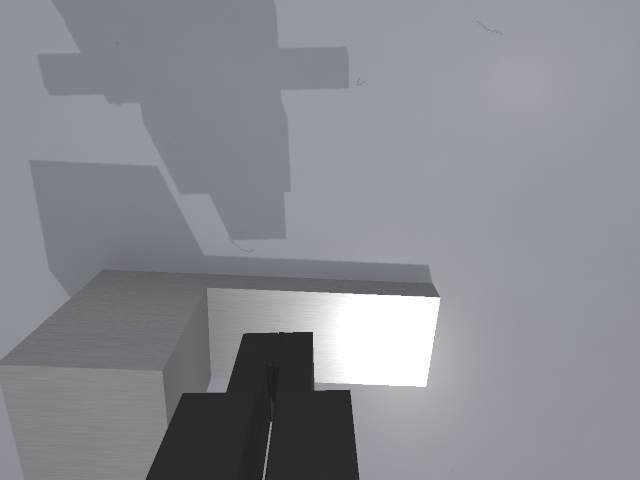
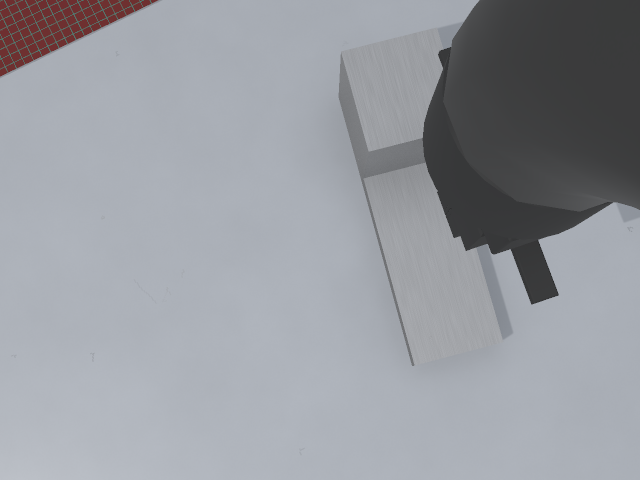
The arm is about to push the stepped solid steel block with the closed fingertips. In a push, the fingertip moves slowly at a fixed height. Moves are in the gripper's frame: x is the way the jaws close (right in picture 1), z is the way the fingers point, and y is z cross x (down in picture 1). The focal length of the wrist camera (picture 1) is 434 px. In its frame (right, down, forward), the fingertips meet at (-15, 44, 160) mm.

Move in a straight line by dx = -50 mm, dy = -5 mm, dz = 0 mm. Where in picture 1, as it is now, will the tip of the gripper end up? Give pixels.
(141, 350)

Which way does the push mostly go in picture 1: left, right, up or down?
left

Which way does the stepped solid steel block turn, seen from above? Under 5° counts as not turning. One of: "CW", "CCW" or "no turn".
CCW

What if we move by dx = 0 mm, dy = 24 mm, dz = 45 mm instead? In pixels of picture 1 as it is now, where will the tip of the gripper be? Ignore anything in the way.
(290, 344)

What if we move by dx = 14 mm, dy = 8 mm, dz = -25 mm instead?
(319, 425)

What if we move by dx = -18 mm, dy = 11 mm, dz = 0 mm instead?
(234, 384)
